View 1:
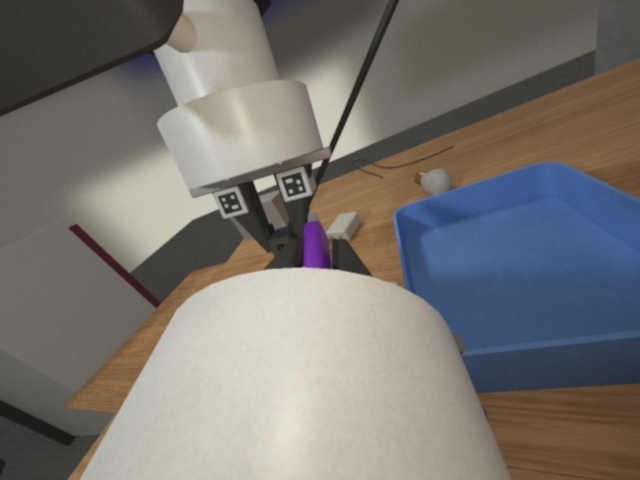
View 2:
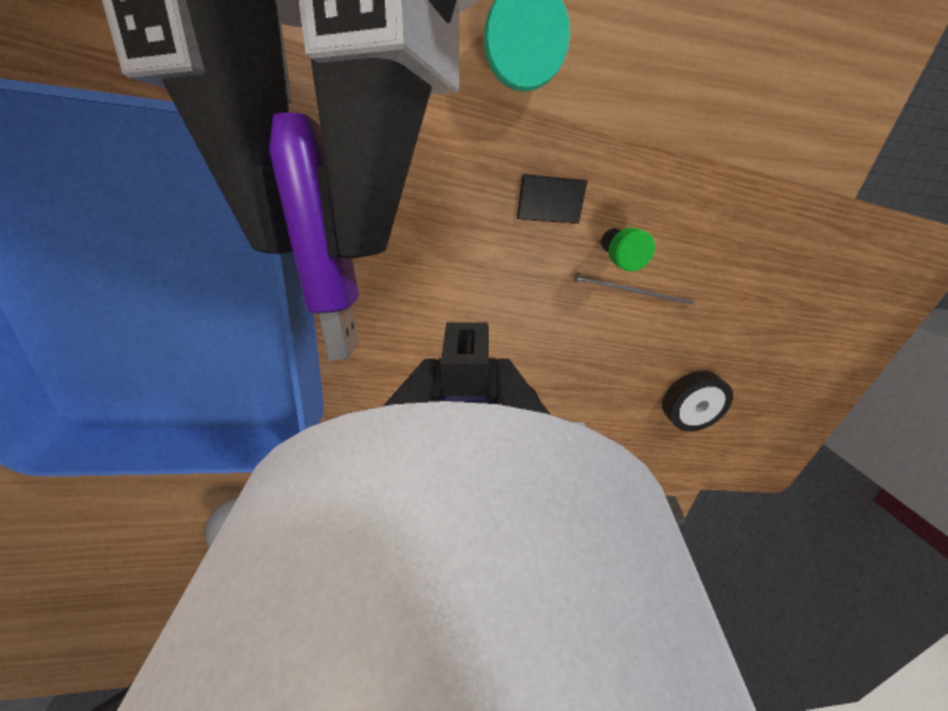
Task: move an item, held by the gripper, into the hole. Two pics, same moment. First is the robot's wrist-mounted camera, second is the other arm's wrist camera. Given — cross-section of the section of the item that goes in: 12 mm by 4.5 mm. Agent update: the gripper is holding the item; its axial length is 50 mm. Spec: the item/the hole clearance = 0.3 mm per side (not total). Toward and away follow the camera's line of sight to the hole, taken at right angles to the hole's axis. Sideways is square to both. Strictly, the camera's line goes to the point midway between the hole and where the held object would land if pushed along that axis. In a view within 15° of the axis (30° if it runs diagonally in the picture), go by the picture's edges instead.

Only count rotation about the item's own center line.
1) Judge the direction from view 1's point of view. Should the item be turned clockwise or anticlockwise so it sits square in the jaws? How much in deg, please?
clockwise, 23 degrees

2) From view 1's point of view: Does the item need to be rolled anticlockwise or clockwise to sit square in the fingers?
clockwise

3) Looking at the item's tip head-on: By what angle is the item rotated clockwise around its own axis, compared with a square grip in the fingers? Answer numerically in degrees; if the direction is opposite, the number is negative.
23
